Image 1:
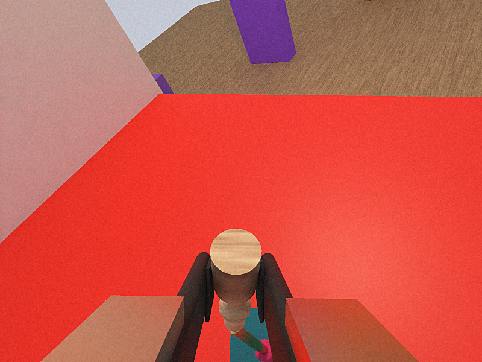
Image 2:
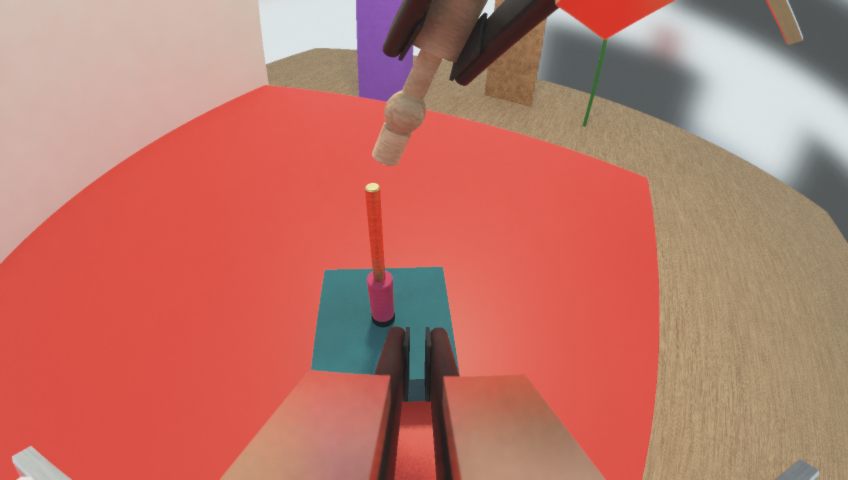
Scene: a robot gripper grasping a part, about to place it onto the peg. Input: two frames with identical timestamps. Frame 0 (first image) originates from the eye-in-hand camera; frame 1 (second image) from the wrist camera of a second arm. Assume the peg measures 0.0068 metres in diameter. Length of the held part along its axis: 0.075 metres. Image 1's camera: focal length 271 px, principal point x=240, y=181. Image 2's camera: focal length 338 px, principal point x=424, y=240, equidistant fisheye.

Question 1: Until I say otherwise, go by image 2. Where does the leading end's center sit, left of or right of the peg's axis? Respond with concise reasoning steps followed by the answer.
Leading end at x=385, y=158, peg at x=372, y=186
Gap along the axis ≈ 14.0 mm
Pushed straight on, it lands at x=385, y=186
Its miss has a component of 13.5 px right
Scale that way ≈ 2.26 px/mm
Offset = 13.5 / 2.26 = 6.0 mm
So: right
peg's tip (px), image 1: x=233, y=327
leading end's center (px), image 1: x=234, y=320
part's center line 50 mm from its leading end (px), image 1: x=235, y=280
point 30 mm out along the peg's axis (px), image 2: x=368, y=123
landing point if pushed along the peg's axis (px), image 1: x=243, y=327
